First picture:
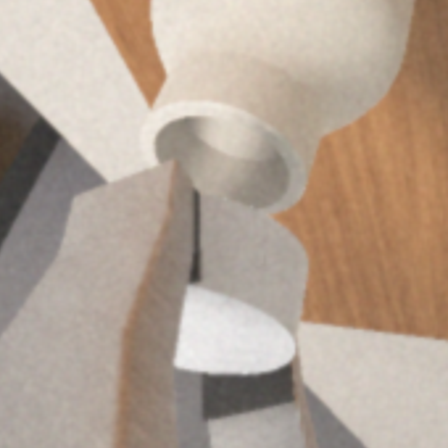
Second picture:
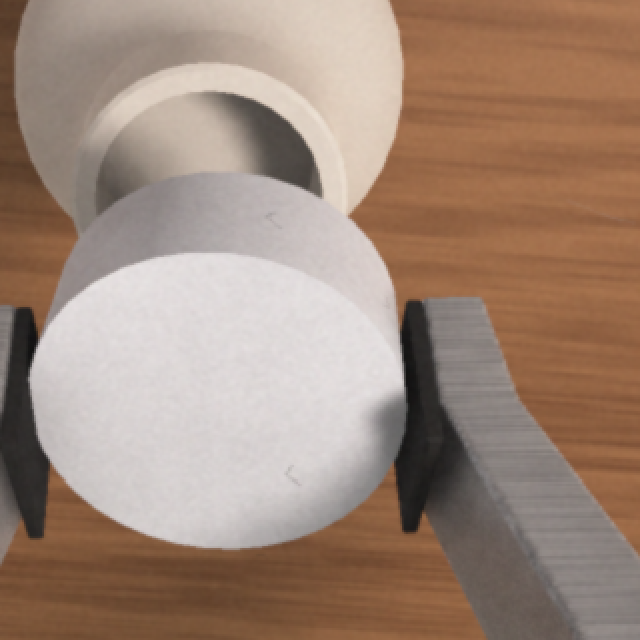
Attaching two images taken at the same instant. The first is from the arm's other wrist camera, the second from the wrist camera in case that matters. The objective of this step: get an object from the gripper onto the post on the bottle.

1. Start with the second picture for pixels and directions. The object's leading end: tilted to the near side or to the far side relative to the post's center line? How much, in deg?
5° to the near side
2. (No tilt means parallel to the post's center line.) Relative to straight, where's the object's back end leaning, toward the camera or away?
It's leaning away from the camera.
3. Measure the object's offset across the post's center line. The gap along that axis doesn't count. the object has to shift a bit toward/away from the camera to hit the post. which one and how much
toward, 6.1 mm
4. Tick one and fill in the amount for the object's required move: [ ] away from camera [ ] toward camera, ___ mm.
Toward camera, 6.1 mm
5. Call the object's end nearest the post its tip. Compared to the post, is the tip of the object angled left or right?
Right.
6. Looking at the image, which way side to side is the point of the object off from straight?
Right
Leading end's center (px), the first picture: (203, 250)
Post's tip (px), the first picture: (220, 165)
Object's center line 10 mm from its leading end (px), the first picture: (193, 290)
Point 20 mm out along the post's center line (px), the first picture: (194, 230)
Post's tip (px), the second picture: (208, 204)
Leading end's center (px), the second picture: (225, 325)
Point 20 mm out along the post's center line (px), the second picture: (209, 261)
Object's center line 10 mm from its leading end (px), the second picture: (221, 368)
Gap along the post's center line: 27.4 mm
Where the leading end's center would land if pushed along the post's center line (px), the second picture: (223, 240)
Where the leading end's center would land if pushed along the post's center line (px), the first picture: (238, 158)
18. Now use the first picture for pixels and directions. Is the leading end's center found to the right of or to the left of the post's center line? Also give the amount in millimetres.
3.5 mm right
